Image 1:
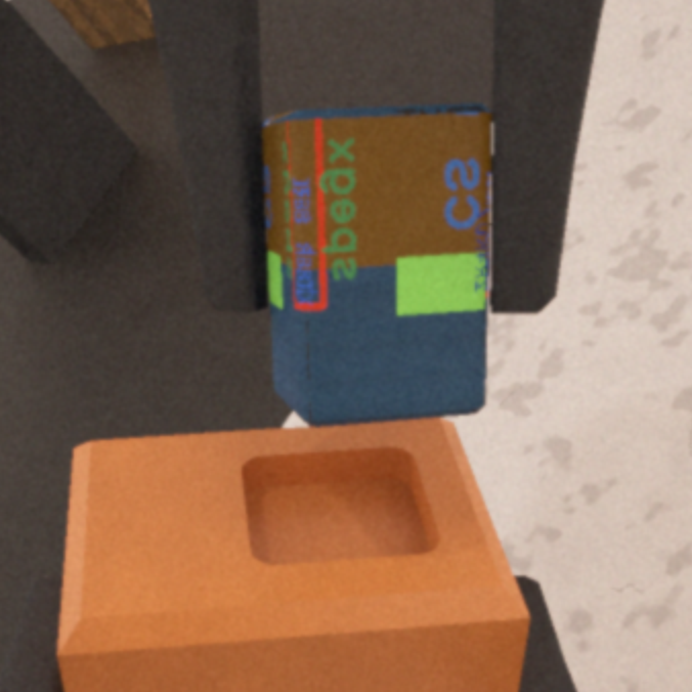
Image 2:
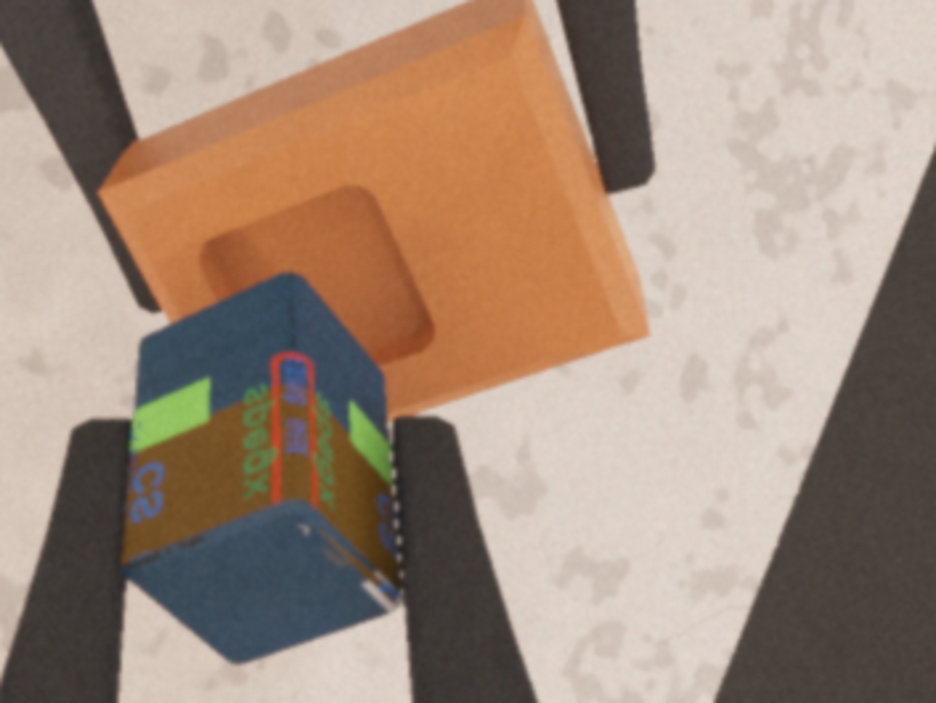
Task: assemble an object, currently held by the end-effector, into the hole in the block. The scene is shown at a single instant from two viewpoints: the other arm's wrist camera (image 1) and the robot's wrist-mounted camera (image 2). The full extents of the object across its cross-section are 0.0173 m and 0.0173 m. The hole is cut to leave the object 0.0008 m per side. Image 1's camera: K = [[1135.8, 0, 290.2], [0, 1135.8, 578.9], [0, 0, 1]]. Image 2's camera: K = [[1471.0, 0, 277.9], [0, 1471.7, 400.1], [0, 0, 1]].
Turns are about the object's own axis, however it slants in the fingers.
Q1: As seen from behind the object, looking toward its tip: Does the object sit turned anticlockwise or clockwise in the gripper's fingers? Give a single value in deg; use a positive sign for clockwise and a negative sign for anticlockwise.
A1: -32
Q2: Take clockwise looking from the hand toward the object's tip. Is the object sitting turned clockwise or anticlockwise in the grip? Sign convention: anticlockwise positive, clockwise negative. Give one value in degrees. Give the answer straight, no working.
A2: 32
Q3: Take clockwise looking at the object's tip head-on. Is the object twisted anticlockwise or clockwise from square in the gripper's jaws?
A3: Clockwise
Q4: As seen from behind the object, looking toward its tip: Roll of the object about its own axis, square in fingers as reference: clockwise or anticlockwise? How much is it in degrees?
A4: Anticlockwise, 32 degrees
